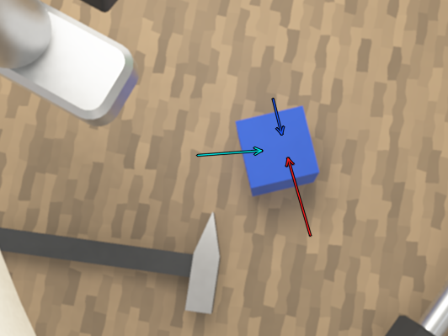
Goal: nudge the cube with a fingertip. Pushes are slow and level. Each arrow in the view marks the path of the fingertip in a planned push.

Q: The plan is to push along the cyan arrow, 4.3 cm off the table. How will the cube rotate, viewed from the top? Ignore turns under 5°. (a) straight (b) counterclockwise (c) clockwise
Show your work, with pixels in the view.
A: The push goes from (197, 155) to (261, 150).
In the view, it goes mostly right.
The center of mass is at (276, 153).
The push's line passes through the center of mass.
Pushing right, through the center of mass, slides it with almost no turn.
Answer: a
